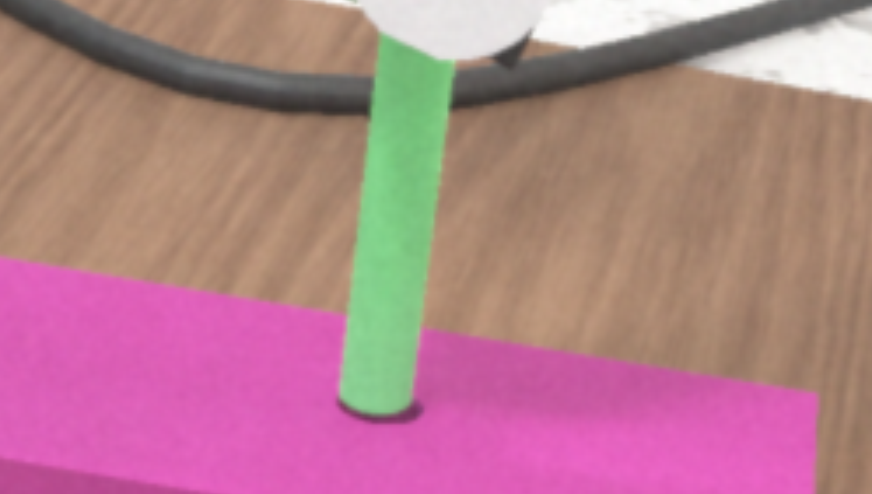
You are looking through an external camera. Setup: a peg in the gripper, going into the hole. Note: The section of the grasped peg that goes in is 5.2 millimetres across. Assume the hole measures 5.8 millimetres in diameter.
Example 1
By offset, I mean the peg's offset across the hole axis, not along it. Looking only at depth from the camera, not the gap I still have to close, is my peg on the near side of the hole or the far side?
It's on the near side.

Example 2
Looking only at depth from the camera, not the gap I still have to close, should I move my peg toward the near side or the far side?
Toward the far side.

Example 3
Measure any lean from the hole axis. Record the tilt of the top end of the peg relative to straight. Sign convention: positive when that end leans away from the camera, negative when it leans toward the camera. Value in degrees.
-5.6°

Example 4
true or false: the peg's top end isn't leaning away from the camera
true

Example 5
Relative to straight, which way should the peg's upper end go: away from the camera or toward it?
Its upper end should go away from the camera.
